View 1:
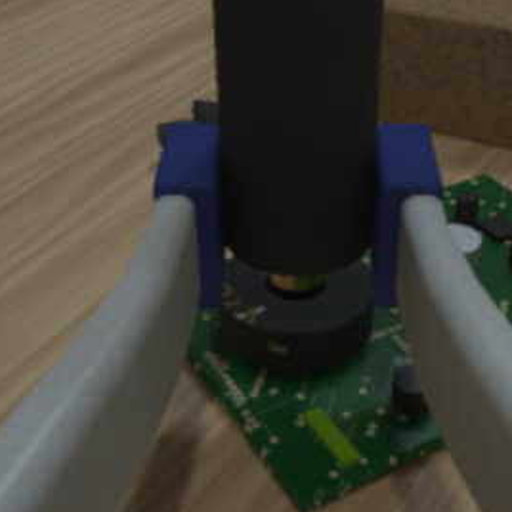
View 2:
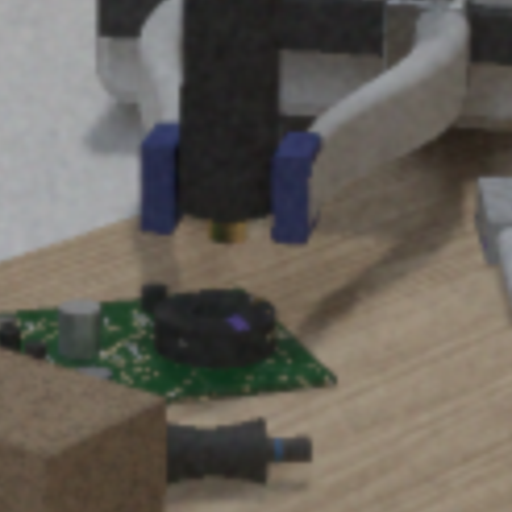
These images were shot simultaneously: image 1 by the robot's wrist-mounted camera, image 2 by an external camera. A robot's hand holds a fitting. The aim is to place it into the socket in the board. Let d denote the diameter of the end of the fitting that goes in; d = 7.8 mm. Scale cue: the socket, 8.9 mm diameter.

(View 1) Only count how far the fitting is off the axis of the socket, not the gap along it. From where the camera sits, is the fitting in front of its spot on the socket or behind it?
in front
